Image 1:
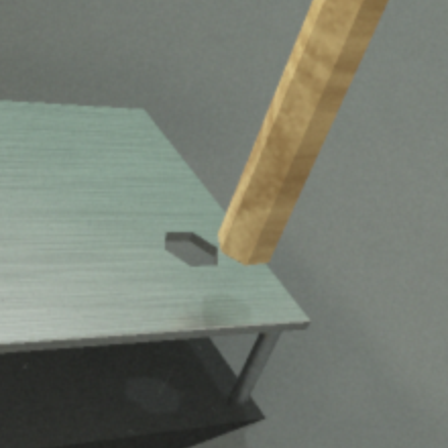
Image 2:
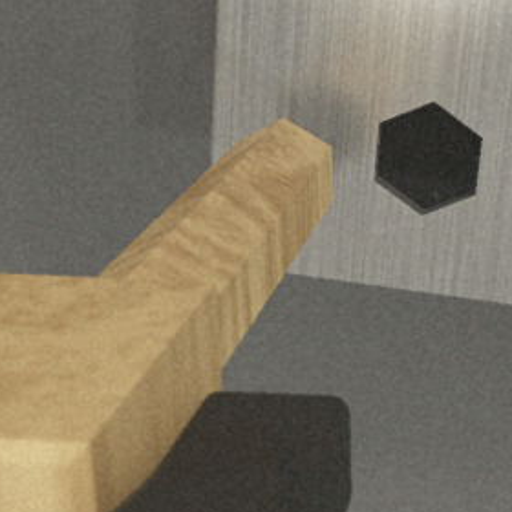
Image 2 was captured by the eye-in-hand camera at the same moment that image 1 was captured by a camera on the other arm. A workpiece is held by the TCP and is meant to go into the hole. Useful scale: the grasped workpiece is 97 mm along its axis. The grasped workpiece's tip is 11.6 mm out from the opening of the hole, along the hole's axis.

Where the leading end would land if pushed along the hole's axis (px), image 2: [305, 147]
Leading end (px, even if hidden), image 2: [286, 169]
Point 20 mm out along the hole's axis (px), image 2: [407, 201]
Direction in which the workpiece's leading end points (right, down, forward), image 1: [-0.32, 0.66, 0.68]
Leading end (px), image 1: [242, 251]
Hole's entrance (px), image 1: [191, 248]

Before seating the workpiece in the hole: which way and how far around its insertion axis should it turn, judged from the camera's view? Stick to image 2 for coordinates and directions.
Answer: clockwise 5.9°

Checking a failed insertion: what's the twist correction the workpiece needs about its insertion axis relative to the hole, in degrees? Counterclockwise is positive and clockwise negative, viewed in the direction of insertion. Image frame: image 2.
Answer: -5.9°
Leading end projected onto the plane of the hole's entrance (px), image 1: [225, 290]
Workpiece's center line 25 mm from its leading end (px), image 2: [236, 229]

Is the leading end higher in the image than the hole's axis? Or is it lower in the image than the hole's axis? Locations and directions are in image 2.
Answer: Higher
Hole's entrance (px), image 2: [427, 159]
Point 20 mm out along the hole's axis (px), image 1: [218, 179]

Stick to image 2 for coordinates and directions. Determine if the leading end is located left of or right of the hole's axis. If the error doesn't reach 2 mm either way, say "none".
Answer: Left
